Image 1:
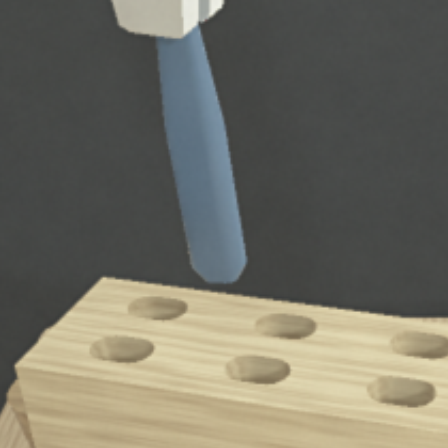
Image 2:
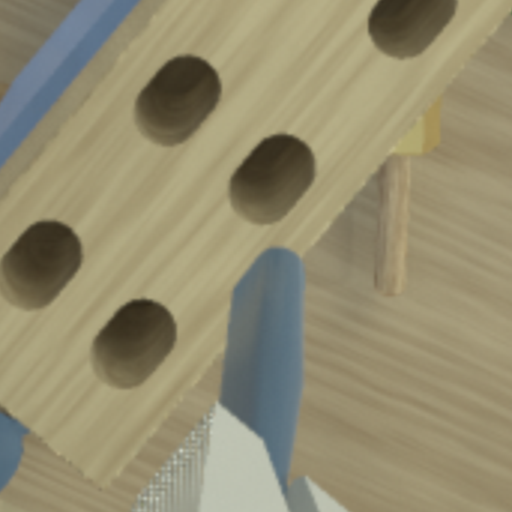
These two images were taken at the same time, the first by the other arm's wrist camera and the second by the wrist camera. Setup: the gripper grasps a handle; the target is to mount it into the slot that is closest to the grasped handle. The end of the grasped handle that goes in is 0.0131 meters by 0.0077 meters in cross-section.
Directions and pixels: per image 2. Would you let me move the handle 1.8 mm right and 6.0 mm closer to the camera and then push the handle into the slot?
No. Tilt the handle's rear end 3° right and 3° closer to the camera, pivoting on its leading end. Turn it 3° clockwise, as seen from its rear end. Then make that move, and guide it straight in.
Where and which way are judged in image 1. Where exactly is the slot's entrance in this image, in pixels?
(257, 369)
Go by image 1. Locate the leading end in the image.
(221, 278)
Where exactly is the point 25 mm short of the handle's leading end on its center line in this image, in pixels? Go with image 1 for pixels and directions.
(204, 178)
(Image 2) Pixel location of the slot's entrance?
(272, 179)
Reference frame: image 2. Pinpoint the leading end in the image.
(268, 274)
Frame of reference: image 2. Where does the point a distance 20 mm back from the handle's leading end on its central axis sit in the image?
(264, 335)
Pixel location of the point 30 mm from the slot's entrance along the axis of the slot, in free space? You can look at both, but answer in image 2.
(277, 241)
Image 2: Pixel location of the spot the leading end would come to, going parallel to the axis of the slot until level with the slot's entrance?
(264, 215)
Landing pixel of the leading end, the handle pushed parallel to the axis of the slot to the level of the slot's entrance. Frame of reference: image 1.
(232, 372)
